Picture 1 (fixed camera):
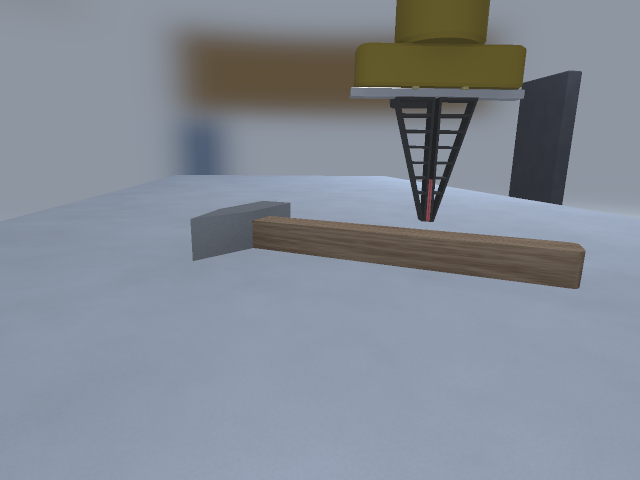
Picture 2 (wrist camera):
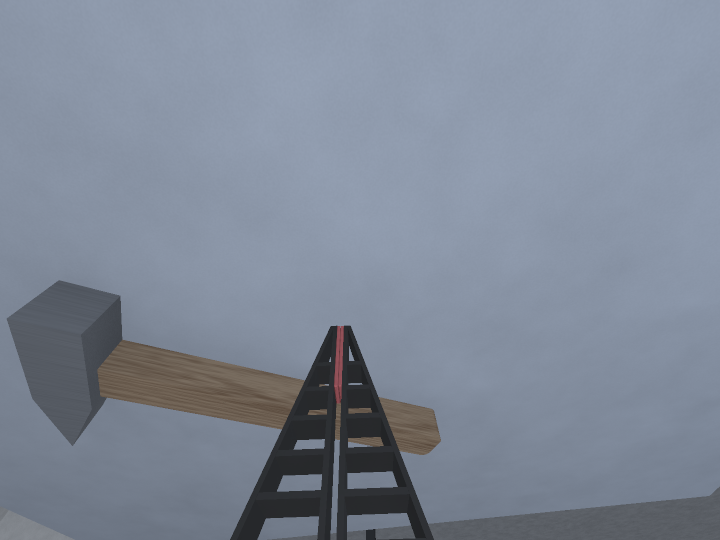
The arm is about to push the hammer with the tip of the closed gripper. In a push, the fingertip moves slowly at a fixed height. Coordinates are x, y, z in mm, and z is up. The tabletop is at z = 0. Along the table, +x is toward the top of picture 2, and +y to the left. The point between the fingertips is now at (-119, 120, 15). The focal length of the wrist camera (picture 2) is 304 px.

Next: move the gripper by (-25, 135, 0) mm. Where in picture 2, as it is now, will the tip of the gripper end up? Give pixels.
(75, 373)

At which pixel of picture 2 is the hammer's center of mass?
(106, 368)

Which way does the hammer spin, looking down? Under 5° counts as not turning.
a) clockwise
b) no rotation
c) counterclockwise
b

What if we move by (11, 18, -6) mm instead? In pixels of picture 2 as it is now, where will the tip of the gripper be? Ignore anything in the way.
(301, 308)
